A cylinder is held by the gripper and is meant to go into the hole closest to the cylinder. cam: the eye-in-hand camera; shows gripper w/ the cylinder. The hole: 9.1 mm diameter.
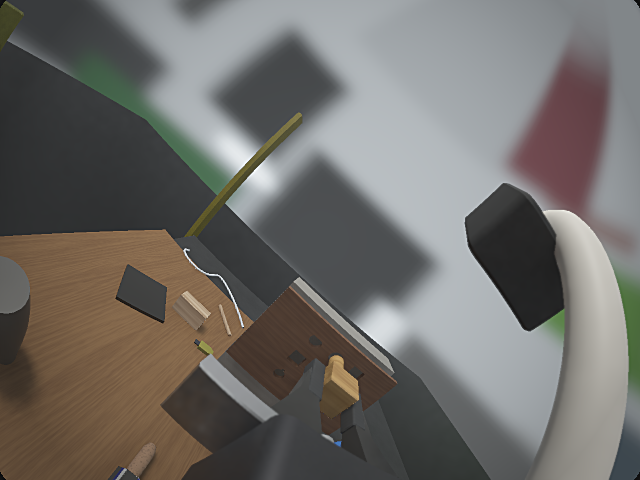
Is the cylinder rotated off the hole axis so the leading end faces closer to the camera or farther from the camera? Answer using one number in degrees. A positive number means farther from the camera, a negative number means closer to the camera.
1
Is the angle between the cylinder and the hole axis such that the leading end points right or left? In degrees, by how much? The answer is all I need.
Right, 2°
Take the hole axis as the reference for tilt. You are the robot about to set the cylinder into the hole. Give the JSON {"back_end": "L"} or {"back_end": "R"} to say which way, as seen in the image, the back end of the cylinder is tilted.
{"back_end": "L"}
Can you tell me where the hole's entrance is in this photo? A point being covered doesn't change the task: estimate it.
(335, 358)
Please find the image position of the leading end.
(336, 362)
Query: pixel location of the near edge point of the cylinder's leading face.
(336, 355)
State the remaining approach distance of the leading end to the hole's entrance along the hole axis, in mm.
5.5 mm
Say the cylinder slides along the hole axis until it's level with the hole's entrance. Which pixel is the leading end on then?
(336, 358)
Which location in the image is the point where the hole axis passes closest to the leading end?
(335, 363)
